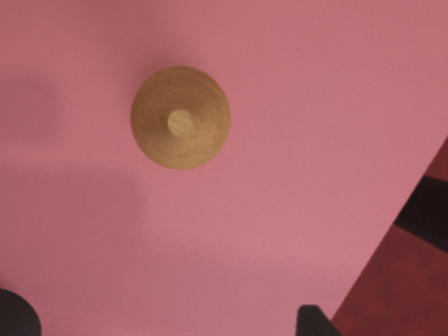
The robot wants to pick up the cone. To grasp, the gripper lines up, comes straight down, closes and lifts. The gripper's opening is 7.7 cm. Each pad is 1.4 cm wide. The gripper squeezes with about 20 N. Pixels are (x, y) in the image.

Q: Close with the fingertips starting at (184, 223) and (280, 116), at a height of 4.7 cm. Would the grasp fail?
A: Yes
